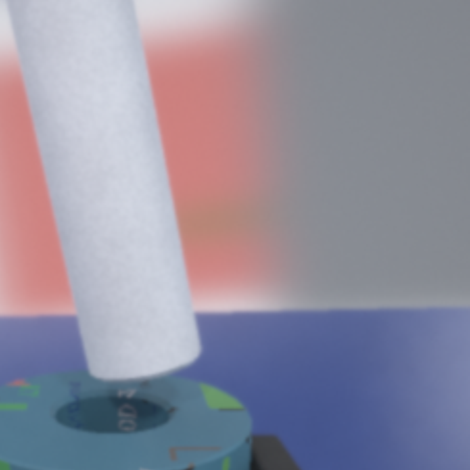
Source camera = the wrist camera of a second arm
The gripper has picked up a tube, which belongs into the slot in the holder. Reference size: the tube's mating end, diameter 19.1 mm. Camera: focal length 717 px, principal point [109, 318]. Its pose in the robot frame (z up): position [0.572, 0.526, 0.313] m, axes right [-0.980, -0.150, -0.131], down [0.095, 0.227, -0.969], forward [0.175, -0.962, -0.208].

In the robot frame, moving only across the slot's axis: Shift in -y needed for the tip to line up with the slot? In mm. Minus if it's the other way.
1
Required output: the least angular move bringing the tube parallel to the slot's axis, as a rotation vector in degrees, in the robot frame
[1, -12, 0]
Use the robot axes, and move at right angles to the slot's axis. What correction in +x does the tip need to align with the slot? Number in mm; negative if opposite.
6
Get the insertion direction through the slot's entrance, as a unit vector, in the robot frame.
[0.14, 0.00, -0.99]
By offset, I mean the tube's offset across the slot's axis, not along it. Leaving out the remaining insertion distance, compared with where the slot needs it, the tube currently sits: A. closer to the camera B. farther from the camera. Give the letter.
A
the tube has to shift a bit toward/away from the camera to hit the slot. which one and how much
away, 2 mm
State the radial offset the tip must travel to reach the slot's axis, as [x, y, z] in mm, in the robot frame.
[5.8, -1.1, 0.8]
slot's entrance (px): [112, 409]
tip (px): [145, 364]
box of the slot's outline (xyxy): [54, 391, 169, 431]
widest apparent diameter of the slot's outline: 115 px
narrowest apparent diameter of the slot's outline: 40 px
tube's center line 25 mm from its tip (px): [115, 218]
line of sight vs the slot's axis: 70°
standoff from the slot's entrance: 9 mm
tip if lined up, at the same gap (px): [112, 361]
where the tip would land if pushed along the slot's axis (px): [145, 414]
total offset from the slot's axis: 6 mm
